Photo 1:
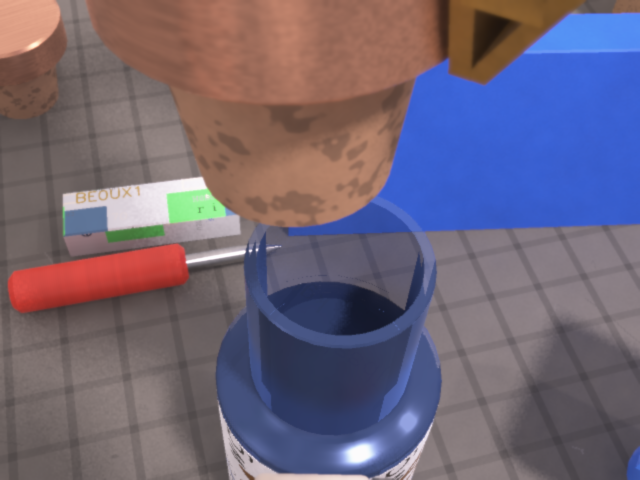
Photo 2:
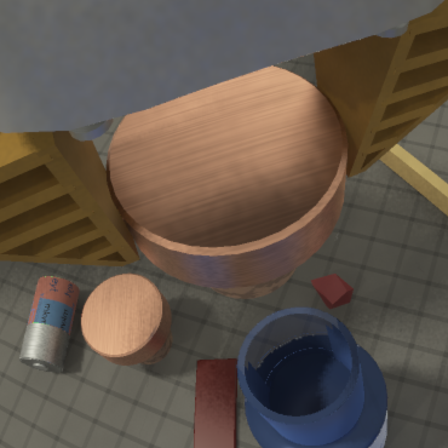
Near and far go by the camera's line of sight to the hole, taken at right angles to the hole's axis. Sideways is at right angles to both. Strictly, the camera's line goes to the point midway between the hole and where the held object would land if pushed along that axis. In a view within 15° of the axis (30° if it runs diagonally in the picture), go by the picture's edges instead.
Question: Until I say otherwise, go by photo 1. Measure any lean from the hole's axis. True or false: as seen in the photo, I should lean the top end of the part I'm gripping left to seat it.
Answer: False
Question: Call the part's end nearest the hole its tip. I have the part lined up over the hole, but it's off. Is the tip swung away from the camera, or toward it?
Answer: Toward the camera.
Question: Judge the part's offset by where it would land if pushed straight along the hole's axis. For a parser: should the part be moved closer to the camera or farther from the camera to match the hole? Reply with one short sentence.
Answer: It should be moved farther from the camera.
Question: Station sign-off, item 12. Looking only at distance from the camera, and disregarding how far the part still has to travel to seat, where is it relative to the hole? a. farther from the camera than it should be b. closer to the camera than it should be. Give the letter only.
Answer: b
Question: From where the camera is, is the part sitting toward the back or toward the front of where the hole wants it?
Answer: front
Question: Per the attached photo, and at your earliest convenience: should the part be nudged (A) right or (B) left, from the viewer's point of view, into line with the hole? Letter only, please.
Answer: A
